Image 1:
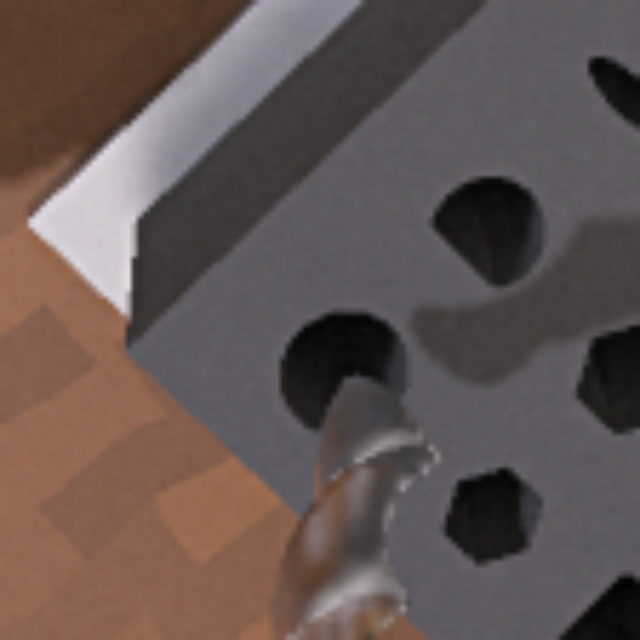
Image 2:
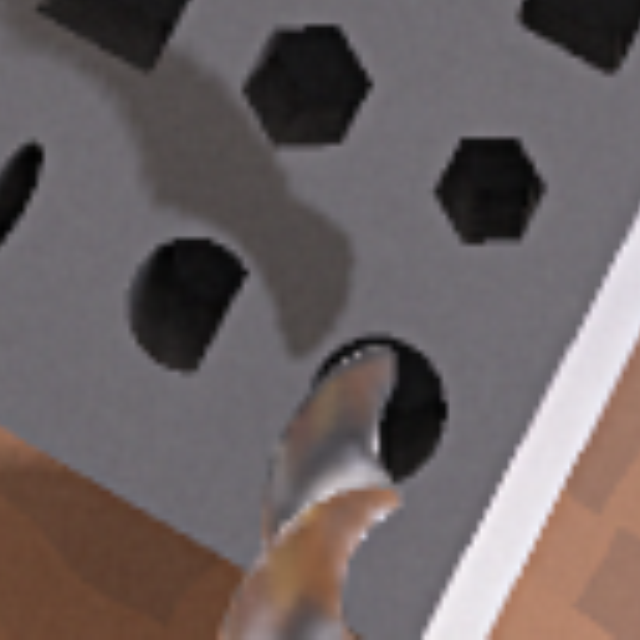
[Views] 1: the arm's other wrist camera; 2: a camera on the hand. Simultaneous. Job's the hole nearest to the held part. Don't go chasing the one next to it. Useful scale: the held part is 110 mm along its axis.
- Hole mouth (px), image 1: x=344, y=373
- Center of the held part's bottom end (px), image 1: x=384, y=422
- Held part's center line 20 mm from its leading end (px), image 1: x=360, y=519
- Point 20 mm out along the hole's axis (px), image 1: x=353, y=475
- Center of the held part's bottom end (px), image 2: x=355, y=401
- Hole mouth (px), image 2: x=375, y=410
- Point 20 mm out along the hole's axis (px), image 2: x=355, y=470
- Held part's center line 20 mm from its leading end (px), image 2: x=329, y=507
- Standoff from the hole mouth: 10.3 mm
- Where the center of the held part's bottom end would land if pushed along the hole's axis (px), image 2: x=366, y=373
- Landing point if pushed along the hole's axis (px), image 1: x=378, y=372
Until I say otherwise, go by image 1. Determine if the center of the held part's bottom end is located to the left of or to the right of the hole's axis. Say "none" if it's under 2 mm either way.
Right
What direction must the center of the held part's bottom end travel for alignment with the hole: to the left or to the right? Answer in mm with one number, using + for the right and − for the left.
-3.2
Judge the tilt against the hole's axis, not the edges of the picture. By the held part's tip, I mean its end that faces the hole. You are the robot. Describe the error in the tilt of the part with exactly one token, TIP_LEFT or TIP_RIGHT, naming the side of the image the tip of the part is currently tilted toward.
TIP_RIGHT
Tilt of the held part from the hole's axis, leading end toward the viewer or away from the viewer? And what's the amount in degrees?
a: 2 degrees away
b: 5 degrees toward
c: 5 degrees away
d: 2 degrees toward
c
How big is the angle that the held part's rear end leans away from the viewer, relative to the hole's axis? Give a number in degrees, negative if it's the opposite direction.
-5
